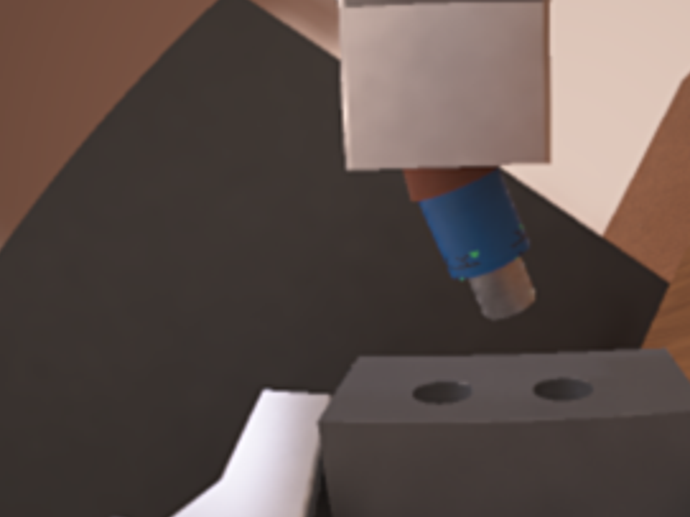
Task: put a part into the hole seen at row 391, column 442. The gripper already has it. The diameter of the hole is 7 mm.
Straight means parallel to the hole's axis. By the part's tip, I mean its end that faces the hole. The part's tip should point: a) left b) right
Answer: a
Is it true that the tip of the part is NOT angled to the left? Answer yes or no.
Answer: yes
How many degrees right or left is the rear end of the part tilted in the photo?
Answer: 21° left.
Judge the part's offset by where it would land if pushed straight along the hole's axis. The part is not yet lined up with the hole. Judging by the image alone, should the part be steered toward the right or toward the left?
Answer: Toward the left
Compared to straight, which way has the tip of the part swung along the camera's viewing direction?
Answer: Away from the camera
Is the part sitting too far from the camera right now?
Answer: Yes
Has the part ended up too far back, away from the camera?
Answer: Yes
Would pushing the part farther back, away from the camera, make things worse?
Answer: Yes
